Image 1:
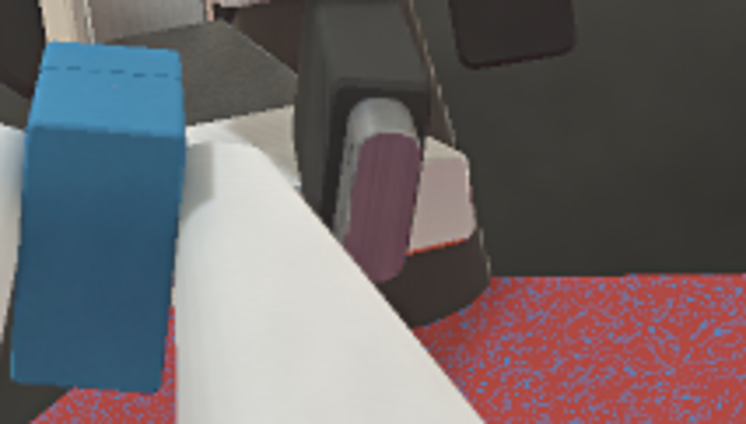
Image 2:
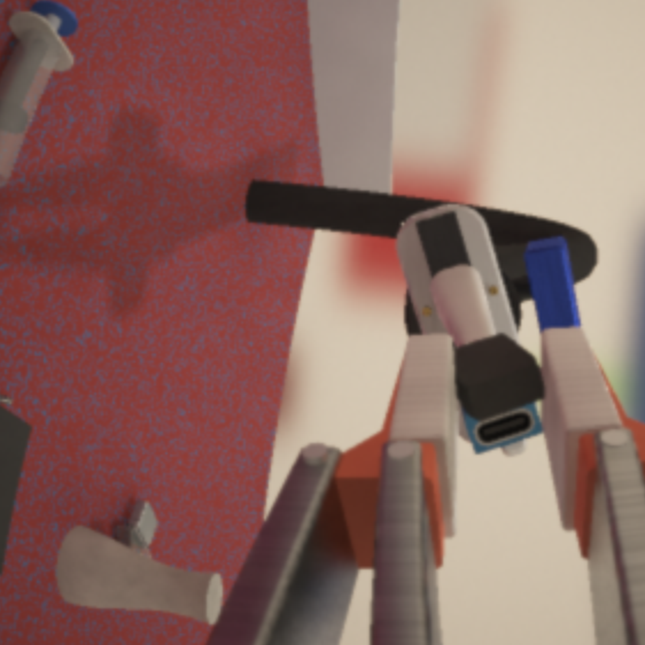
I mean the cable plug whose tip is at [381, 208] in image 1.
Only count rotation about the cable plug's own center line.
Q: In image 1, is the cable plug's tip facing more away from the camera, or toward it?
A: toward
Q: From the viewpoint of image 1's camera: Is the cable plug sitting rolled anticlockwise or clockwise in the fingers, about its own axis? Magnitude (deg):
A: 13° clockwise
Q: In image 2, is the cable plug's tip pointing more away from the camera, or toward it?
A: away
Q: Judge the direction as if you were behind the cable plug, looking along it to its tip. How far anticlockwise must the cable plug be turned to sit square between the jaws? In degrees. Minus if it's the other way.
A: -13
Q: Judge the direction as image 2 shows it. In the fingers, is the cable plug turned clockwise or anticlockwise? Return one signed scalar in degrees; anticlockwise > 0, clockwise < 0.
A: 13
